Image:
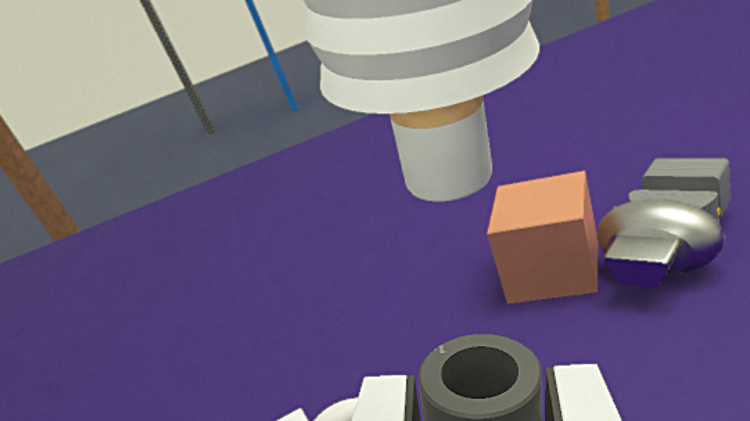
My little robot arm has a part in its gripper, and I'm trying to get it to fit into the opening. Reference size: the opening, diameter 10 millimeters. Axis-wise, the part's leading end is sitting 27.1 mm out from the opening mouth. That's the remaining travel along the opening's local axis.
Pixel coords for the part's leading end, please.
(449, 178)
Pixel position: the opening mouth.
(479, 371)
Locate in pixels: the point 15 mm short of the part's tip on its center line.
(422, 32)
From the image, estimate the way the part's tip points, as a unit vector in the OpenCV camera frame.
[0.16, 0.73, 0.66]
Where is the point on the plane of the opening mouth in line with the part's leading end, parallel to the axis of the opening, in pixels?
(464, 371)
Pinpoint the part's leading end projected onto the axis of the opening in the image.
(468, 178)
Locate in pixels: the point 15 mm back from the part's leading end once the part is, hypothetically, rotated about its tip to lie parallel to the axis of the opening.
(437, 28)
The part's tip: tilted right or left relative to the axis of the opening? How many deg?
Right, 5 degrees
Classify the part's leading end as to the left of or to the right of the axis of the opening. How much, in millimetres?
Left, 1.9 mm
